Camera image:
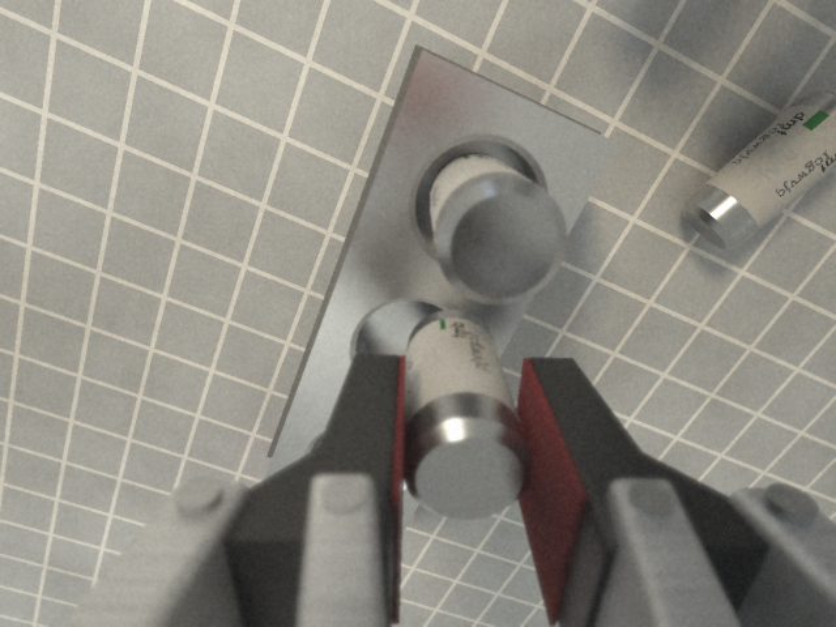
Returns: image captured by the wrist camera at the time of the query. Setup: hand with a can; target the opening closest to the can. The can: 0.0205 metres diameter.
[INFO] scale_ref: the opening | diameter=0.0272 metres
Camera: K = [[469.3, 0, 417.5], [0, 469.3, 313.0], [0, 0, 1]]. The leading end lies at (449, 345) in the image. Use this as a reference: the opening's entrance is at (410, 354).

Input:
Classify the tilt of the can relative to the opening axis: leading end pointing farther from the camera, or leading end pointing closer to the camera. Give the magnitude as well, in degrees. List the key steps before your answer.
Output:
Leading end at (449, 345)
30 mm back along its center line: (460, 421)
If it were straight, that would be at (460, 421)
The difference has a component of 0.0 px closer to the camera
At about 4.49 px/mm, that's 0.0 / 4.49 = 0.0 mm
Its tail end leans asin(0.0 / 30) = 0° that way
Final answer: 0°

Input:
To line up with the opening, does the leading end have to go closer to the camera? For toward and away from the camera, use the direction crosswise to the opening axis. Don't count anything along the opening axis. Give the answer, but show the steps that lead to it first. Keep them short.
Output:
Leading end at (449, 345), opening at (410, 354)
Gap along the axis ≈ 0.2 mm
Pushed straight in, it lands at (449, 345)
Its miss has a component of 6.7 px closer to the camera
Scale that way ≈ 3.64 px/mm
Offset = 6.7 / 3.64 = 1.8 mm
Final answer: No
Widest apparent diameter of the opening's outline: 111 px
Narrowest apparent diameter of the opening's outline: 98 px
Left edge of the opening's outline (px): (355, 357)
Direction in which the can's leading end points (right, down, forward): [-0.01, -0.40, 0.92]
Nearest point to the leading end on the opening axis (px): (410, 354)
